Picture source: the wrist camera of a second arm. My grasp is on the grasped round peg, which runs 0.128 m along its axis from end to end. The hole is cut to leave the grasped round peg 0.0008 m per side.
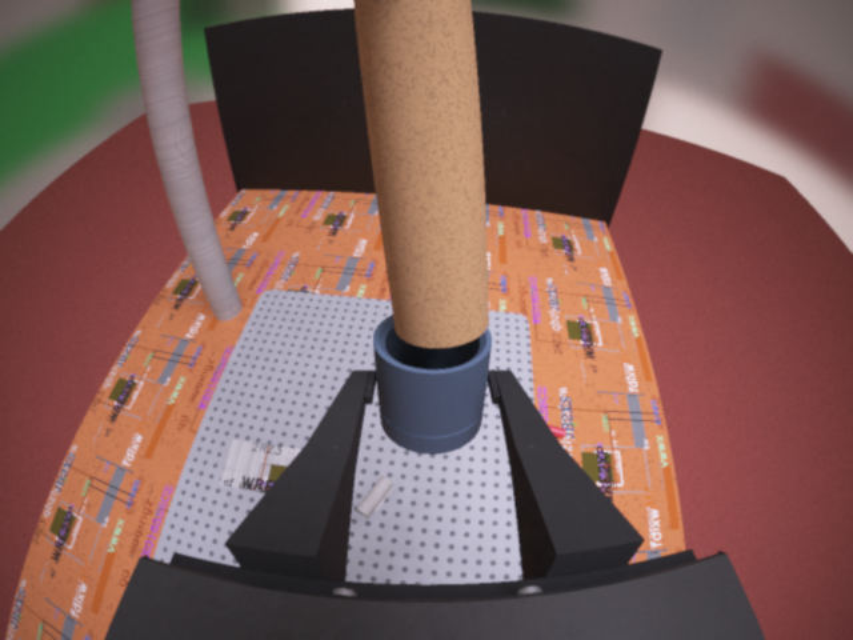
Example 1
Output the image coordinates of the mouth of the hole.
[432, 335]

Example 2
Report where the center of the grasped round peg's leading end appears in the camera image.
[441, 321]

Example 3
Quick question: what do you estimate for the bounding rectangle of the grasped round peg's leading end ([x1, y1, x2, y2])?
[395, 300, 488, 347]

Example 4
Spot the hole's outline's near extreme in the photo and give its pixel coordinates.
[431, 365]

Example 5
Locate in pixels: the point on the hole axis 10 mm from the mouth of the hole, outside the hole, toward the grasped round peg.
[433, 309]

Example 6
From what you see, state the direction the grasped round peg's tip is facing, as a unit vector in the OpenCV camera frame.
[0.09, 0.87, 0.49]

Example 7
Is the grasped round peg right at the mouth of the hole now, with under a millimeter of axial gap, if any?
no

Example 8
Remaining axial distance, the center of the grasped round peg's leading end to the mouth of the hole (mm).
6.3 mm

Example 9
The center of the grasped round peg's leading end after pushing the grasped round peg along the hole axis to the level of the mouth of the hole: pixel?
[441, 338]

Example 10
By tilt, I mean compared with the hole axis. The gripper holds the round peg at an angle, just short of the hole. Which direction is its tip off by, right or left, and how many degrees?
Right, 6 degrees

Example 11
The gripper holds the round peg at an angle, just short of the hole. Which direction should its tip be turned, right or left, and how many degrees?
Left, 6 degrees

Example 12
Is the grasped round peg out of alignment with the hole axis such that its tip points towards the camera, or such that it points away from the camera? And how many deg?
towards, 2°

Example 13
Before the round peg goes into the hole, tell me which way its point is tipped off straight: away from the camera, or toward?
Toward

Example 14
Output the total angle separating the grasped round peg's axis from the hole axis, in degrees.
6°
